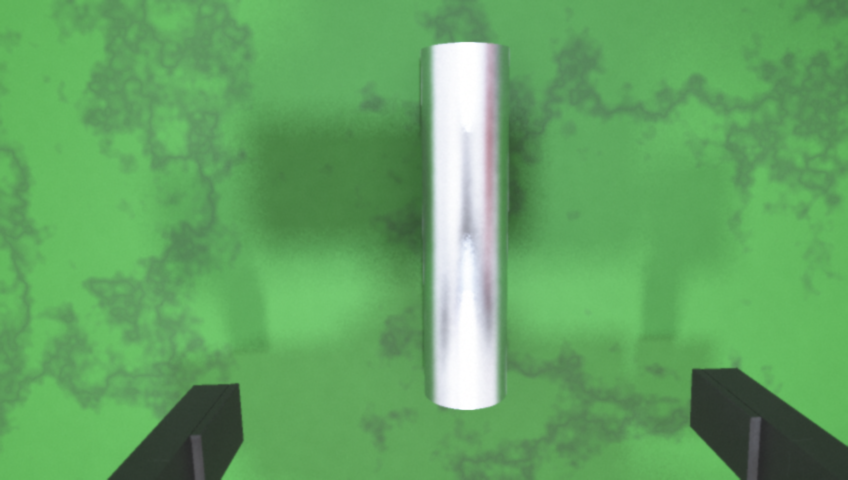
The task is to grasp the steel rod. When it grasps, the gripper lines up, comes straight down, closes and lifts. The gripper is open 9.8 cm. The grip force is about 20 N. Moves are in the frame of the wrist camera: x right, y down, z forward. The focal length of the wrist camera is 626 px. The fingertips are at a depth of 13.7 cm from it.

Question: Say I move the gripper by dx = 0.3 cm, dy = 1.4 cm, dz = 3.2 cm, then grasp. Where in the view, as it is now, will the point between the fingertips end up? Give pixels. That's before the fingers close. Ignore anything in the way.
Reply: (469, 423)

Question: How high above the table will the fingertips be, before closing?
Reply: 0.2 cm

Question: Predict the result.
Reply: The fingers miss it, and close on air.

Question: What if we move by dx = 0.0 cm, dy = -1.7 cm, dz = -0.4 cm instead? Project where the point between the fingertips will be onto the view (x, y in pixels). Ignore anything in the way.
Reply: (467, 327)

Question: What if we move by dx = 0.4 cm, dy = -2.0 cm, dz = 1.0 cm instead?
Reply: (479, 307)

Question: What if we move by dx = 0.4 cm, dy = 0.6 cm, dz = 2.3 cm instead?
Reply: (475, 403)

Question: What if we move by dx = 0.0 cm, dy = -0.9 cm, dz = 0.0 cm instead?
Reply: (466, 362)
